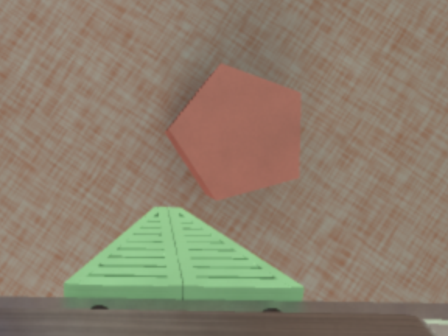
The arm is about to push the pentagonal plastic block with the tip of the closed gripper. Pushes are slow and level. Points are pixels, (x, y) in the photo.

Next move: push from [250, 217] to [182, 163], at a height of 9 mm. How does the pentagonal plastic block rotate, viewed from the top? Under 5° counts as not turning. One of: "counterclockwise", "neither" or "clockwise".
clockwise
